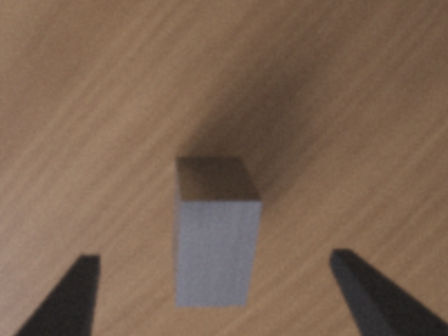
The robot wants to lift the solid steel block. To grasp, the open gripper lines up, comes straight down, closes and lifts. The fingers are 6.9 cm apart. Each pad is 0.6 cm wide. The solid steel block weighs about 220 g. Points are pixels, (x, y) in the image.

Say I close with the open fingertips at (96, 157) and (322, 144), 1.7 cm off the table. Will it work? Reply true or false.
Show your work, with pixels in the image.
Way in: clear.
Between the pads: nothing. They close 0.5 cm to the side of it.
Answer: false
